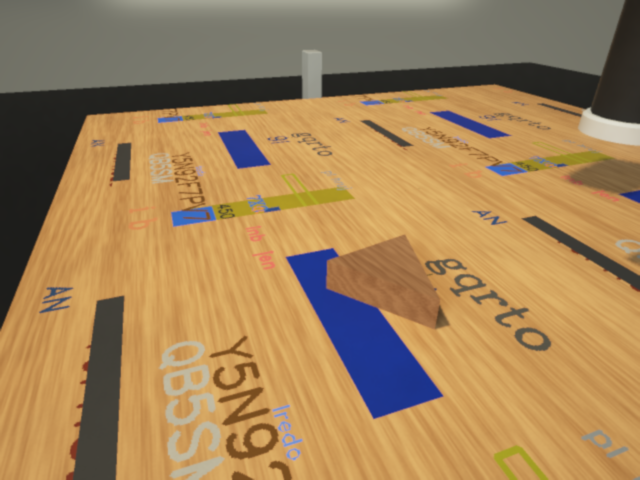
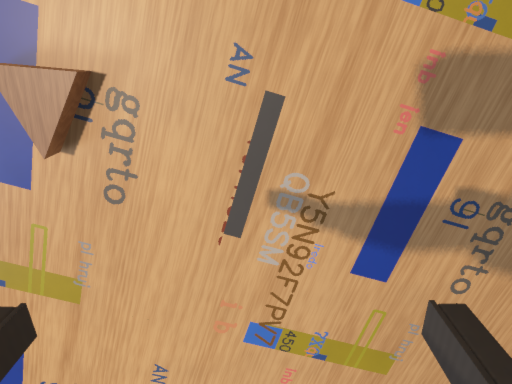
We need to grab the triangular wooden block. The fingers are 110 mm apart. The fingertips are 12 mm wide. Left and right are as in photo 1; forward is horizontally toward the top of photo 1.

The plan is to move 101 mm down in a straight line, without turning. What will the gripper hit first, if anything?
Nothing
